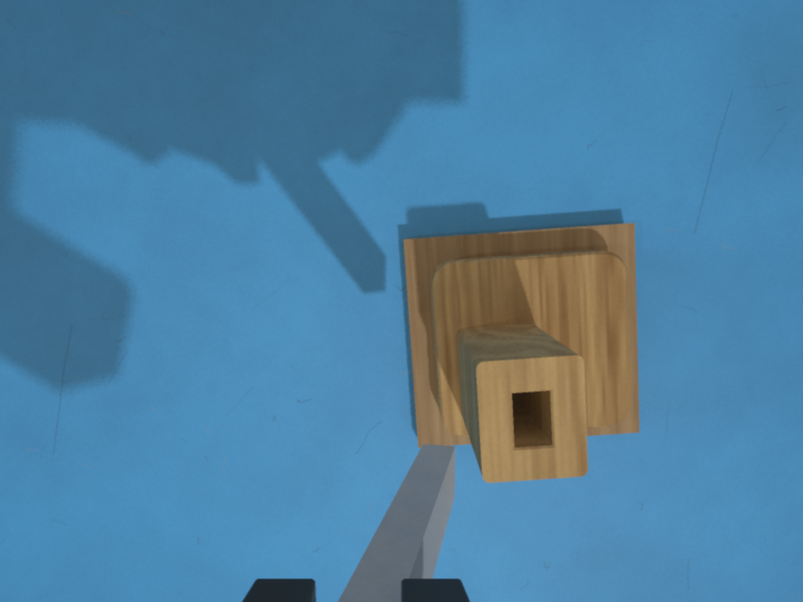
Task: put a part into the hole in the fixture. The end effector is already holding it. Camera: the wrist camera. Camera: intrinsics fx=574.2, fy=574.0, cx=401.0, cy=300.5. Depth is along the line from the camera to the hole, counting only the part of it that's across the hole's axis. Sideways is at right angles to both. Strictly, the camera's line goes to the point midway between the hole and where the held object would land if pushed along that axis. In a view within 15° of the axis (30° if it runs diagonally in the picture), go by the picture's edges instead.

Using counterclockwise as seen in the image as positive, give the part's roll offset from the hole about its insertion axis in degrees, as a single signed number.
-4

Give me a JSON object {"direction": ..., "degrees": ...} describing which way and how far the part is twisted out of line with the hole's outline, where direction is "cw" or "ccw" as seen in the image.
{"direction": "cw", "degrees": 4}

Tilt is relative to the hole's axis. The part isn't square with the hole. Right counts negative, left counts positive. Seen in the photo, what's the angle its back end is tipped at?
9°

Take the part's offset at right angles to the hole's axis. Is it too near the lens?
No

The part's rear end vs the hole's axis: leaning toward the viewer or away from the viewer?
Toward

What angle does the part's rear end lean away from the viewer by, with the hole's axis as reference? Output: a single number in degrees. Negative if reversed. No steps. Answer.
-8

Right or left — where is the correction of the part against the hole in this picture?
Right

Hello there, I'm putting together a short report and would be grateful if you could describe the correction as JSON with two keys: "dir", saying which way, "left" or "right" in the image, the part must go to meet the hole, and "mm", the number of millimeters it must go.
{"dir": "right", "mm": 20.9}
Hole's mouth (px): [532, 419]
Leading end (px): [438, 470]
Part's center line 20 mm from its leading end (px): [422, 512]
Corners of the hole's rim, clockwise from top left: [512, 393], [550, 390], [552, 446], [514, 448]
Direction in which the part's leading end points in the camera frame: [0.20, -0.05, 0.98]
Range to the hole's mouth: 12.1 cm
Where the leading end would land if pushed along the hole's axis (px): [437, 461]
